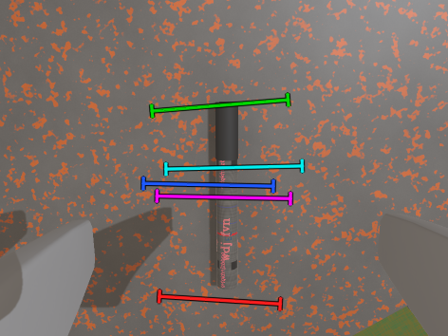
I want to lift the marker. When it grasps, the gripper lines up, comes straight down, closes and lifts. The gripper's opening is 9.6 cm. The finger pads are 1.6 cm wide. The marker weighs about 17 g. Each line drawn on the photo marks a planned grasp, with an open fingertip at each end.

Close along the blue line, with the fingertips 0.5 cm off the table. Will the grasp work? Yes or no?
Yes
